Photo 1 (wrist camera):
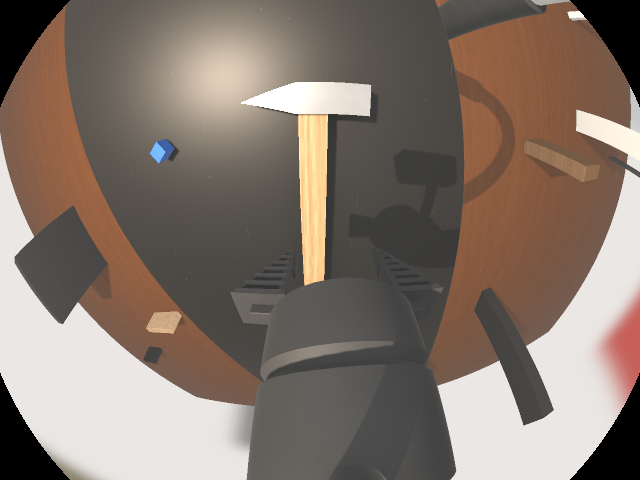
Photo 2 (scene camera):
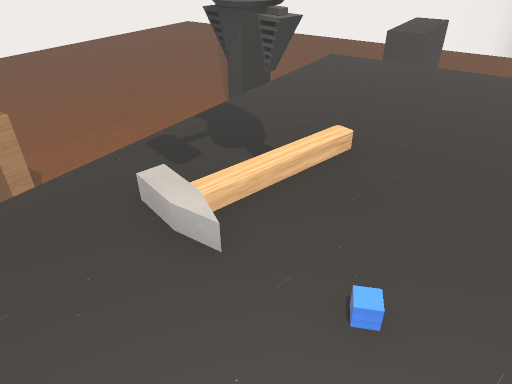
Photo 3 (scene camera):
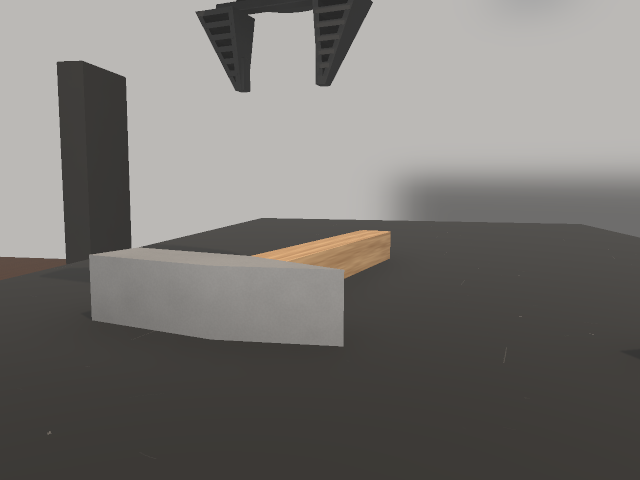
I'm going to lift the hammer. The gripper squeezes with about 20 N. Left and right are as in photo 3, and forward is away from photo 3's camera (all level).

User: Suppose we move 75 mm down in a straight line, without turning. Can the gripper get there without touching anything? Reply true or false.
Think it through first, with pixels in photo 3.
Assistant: Path of the gripper's tip: [281, 88] to [281, 205]
Height above the table: 127 mm to 52 mm
Nothing is in the way.
Answer: true
